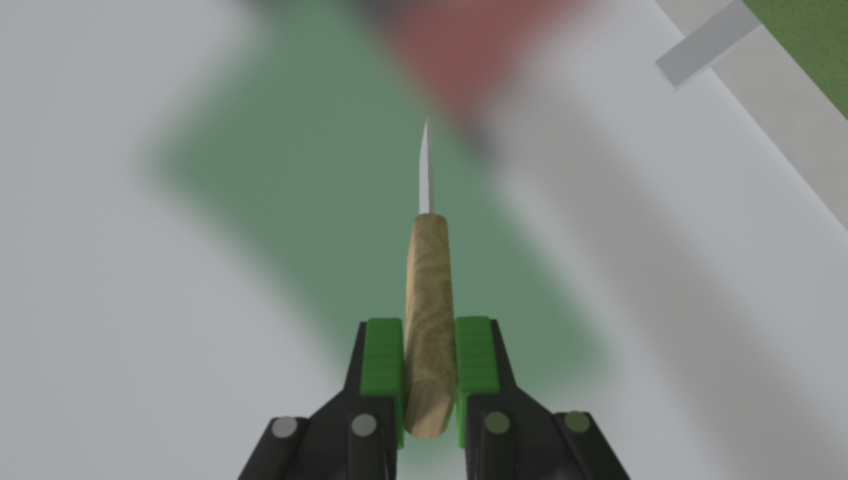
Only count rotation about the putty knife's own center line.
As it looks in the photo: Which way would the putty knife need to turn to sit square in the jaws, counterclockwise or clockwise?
Counterclockwise
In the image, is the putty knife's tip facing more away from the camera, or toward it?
Away
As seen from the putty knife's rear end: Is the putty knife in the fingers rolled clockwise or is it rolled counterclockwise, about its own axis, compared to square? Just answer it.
Clockwise
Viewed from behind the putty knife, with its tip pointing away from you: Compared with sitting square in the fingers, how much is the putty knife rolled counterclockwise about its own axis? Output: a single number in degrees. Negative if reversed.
-10
